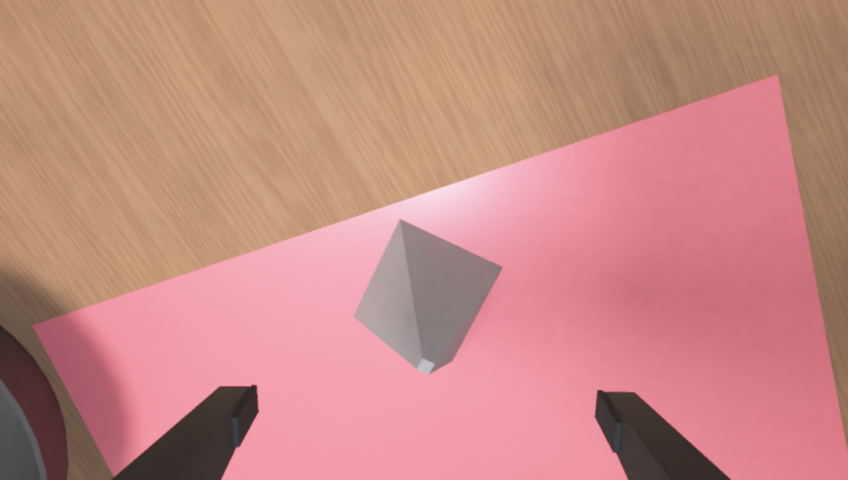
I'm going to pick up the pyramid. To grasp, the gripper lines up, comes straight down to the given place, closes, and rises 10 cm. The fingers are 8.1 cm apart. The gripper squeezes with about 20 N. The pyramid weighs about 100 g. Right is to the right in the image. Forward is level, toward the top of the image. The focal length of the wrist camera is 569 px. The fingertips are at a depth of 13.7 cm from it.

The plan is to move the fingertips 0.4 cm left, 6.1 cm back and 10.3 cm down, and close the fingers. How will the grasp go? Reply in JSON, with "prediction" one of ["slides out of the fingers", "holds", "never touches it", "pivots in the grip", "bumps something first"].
{"prediction": "never touches it"}

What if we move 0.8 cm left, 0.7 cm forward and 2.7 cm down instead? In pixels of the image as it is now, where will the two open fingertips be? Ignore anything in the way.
(256, 325) and (541, 329)

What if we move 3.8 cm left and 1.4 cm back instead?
(108, 446) and (436, 451)
